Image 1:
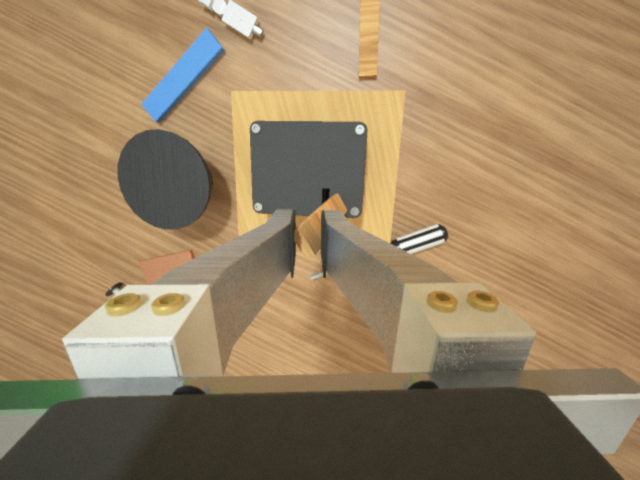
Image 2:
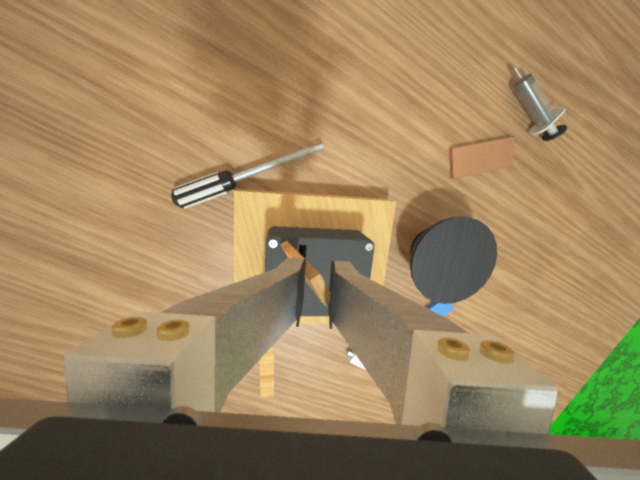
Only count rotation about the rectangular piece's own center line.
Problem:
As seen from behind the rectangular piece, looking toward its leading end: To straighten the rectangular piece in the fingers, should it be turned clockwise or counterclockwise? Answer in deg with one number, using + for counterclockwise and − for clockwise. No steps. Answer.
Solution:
-32
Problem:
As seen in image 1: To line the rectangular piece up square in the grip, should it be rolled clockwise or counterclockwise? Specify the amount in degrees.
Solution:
clockwise, 32 degrees
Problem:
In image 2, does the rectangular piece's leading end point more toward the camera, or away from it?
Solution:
away
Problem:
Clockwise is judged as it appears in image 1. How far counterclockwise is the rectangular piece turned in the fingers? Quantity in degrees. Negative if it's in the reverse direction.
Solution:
32
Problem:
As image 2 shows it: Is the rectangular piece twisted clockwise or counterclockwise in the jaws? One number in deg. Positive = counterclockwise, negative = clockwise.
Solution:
32
